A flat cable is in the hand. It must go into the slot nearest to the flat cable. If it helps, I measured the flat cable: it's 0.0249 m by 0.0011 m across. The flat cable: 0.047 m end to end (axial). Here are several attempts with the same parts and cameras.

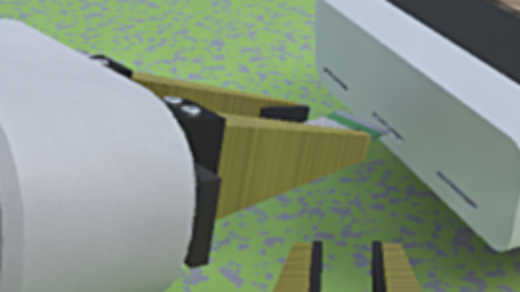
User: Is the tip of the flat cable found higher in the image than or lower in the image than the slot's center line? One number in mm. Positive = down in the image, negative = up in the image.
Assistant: -4

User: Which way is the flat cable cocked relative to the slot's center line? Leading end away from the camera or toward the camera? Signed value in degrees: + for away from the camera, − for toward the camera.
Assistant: 20

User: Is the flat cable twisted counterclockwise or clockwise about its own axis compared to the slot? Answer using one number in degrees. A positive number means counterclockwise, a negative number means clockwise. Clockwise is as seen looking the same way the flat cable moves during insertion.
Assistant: 2

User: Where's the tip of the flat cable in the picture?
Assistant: [364, 121]

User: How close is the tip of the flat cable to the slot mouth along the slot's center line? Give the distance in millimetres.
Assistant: 10 mm

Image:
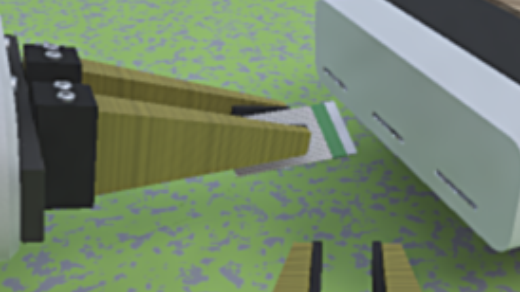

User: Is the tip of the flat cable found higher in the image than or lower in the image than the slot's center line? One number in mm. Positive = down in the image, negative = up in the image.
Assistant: -3

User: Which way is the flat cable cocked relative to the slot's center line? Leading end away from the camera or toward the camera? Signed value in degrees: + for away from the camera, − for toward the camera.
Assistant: 0

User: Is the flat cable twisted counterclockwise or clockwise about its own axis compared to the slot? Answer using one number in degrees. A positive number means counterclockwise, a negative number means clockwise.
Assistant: -27

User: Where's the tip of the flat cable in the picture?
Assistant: [344, 127]

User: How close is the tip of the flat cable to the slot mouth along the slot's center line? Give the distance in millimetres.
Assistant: 19 mm

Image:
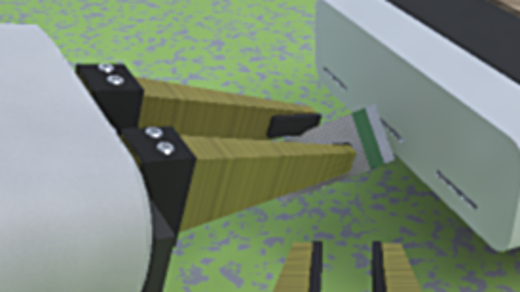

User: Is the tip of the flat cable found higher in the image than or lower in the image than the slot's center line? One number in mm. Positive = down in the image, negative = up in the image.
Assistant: 2

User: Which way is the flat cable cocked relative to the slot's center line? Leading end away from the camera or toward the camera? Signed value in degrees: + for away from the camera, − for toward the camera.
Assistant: -28

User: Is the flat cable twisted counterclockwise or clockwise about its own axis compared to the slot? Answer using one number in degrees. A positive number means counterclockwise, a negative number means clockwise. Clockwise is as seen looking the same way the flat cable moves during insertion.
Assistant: -33

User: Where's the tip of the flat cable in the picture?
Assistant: [384, 131]

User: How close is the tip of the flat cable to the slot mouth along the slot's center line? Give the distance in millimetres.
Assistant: 4 mm

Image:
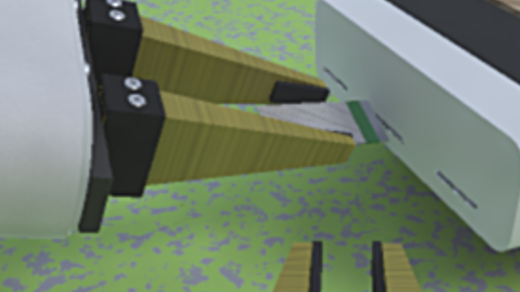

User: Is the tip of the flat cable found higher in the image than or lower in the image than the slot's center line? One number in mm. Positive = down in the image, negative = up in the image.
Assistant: -3

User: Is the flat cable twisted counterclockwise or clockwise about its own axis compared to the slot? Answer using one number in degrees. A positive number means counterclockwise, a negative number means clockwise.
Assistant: -15

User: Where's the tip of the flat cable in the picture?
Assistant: [377, 120]

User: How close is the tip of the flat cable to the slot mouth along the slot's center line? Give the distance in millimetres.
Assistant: 1 mm

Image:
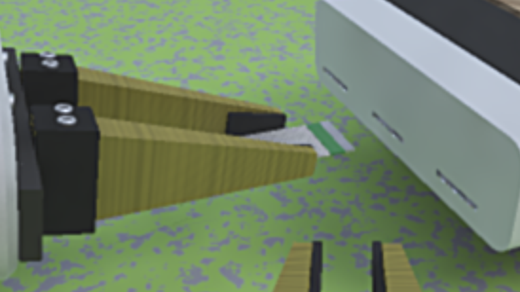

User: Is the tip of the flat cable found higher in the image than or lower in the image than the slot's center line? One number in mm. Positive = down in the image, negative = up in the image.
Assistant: 0

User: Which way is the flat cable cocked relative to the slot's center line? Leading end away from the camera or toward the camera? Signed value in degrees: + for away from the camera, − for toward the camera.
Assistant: 0

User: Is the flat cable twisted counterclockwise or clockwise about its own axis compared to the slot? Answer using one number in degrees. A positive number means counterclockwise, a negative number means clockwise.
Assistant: 0

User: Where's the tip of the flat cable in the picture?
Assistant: [341, 135]

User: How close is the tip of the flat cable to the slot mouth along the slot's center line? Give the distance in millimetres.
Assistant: 20 mm

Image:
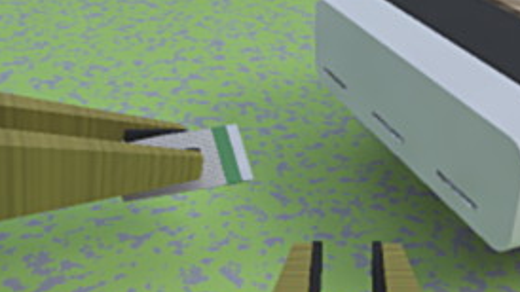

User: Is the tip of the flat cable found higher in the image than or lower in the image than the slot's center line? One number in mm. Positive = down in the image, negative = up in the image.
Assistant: -1

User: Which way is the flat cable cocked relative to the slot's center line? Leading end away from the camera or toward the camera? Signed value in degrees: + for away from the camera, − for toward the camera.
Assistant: -2

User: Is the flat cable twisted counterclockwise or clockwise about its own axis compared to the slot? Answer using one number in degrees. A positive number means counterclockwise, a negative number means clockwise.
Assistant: -29

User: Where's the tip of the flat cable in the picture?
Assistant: [244, 151]

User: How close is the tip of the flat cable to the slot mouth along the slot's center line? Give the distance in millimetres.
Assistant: 57 mm

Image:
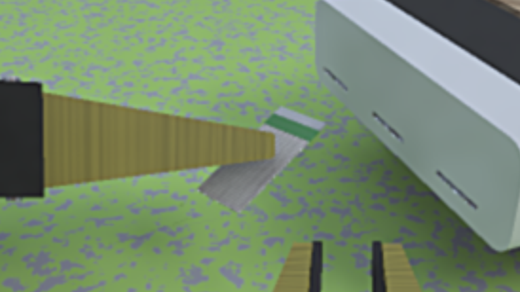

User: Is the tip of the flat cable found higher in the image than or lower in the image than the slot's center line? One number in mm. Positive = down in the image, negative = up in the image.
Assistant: -10

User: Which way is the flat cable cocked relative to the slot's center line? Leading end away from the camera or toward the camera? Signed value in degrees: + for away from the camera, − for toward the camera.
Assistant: 8

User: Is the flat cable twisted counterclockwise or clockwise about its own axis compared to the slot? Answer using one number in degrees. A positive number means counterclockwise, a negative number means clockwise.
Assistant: 0

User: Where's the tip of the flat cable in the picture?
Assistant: [303, 115]

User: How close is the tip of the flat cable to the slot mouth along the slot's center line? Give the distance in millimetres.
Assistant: 34 mm

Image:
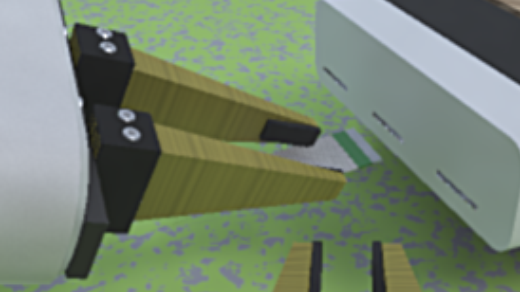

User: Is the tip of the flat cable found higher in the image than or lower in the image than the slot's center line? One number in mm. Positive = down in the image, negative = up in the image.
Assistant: 5

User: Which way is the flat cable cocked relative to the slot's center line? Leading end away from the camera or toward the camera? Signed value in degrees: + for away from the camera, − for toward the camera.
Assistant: -3

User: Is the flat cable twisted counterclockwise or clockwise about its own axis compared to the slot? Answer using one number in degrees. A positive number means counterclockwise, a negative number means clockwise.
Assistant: -4

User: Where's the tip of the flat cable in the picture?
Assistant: [367, 144]

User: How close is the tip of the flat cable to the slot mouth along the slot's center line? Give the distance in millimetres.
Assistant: 10 mm
